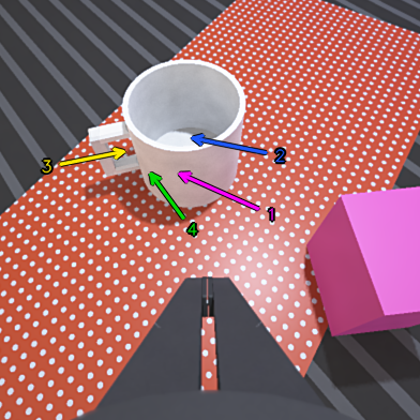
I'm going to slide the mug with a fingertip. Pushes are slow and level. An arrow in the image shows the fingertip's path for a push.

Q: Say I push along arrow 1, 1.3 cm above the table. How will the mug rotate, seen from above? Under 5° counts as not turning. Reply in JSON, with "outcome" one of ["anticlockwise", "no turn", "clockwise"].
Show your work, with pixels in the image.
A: The push goes from [257, 208] to [180, 173].
In the image, it goes mostly left.
The center of mass is at [180, 143]. Projected to the push's height, it's at [182, 157].
The push's line passes below the center of mass.
Pushing left, below the center of mass, turns it clockwise.
Answer: {"outcome": "clockwise"}
